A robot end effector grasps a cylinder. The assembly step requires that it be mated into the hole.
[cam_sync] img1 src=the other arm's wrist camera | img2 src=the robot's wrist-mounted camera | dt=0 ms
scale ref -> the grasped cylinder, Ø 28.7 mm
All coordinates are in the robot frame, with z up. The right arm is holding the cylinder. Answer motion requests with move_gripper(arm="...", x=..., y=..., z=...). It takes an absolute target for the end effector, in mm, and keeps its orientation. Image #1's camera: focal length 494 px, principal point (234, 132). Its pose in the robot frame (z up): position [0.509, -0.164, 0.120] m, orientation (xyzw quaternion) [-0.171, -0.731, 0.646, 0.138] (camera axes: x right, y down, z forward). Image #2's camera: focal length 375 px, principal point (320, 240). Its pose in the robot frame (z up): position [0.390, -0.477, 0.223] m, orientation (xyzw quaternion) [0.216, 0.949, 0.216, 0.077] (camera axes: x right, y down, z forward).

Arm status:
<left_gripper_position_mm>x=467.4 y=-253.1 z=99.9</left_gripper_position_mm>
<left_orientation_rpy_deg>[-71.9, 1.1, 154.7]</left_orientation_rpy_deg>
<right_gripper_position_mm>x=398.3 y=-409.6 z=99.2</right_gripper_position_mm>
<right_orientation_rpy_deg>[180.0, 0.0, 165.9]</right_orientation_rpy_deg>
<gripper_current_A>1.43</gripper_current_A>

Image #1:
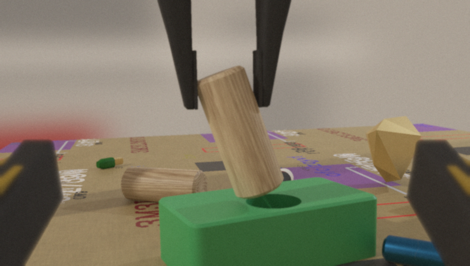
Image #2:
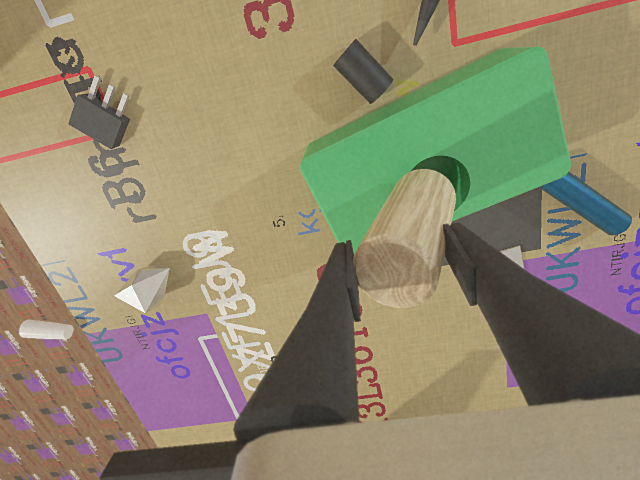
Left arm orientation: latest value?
[-71.9, 1.1, 154.7]
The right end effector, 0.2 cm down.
move_gripper(arm="right", x=398.3, y=-409.6, z=97.2)
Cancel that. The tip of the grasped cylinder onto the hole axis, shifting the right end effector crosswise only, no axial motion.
move_gripper(arm="right", x=390.8, y=-408.3, z=99.2)
